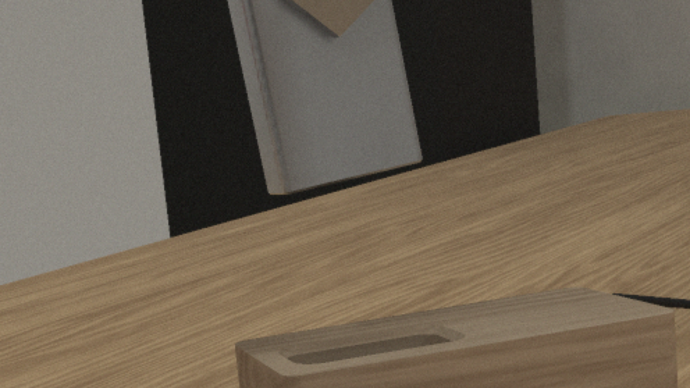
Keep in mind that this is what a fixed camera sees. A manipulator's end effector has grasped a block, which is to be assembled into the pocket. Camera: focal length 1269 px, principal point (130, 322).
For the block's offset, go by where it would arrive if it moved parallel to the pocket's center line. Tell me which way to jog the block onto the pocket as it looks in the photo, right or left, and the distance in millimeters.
Right, 2.5 millimeters
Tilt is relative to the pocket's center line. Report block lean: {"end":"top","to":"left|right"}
{"end":"top","to":"left"}
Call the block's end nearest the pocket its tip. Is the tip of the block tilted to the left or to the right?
The tip is tilted to the right.
